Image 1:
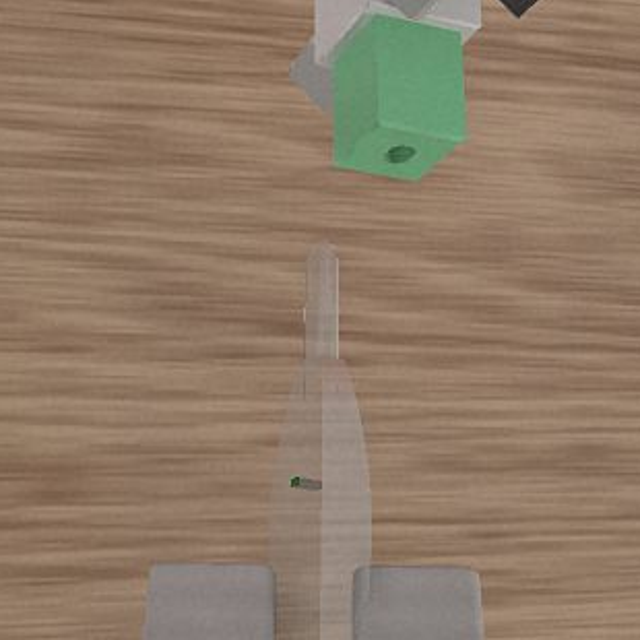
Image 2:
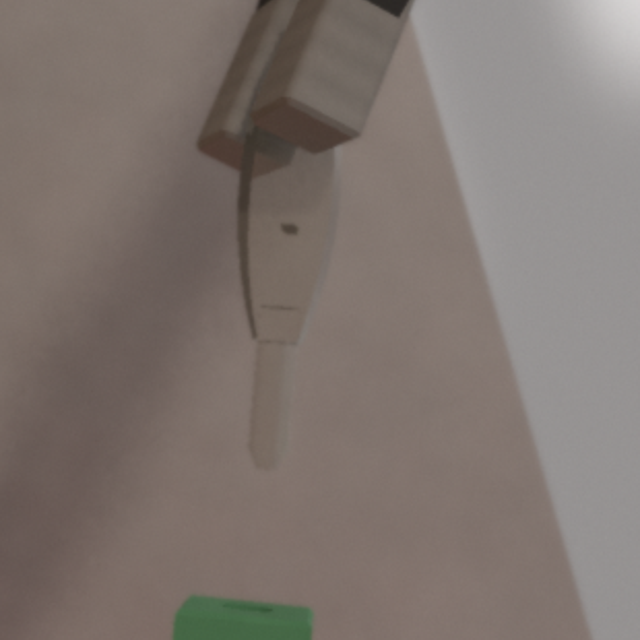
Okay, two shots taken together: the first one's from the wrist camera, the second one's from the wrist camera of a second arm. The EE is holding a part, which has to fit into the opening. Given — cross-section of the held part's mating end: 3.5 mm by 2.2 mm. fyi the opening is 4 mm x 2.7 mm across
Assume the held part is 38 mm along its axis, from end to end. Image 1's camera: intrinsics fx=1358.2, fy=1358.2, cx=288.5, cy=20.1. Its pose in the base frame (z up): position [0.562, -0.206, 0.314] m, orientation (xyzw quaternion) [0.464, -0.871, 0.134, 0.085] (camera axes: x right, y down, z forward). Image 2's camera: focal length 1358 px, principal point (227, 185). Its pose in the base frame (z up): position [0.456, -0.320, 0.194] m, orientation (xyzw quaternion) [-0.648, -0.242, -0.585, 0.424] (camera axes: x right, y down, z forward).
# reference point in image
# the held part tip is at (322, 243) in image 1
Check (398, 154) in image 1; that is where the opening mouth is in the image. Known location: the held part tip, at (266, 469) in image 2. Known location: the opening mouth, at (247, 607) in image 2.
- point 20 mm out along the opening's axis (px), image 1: (404, 360)
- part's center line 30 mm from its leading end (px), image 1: (318, 604)
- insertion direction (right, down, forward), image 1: [0.02, -0.85, 0.52]
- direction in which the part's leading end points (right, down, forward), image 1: [0.02, -0.85, 0.52]
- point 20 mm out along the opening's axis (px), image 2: (269, 352)
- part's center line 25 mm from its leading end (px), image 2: (290, 182)
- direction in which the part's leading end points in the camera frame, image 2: [-0.09, 0.98, -0.17]
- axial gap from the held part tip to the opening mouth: 10.5 mm
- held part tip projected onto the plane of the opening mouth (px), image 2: (255, 595)
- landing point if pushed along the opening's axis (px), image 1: (322, 138)

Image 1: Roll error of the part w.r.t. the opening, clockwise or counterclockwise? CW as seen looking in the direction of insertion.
clockwise

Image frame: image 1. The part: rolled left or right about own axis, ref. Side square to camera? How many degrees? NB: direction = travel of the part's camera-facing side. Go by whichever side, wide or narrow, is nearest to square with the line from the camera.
right, 32 deg

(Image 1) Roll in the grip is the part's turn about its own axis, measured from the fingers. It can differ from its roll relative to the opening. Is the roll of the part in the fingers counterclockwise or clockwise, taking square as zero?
clockwise

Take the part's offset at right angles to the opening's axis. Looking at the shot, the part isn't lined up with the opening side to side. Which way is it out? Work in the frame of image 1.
Left

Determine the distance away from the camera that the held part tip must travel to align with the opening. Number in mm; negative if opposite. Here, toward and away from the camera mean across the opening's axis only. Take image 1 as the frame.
+3.5

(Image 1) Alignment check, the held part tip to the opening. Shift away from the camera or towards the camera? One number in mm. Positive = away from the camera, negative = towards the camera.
+3.5
